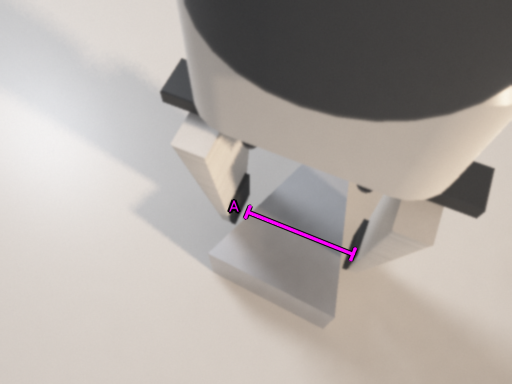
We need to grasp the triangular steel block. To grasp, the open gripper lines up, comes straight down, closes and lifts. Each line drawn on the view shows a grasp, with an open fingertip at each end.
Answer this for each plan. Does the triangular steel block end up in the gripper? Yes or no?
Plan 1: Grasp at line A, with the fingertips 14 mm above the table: Yes
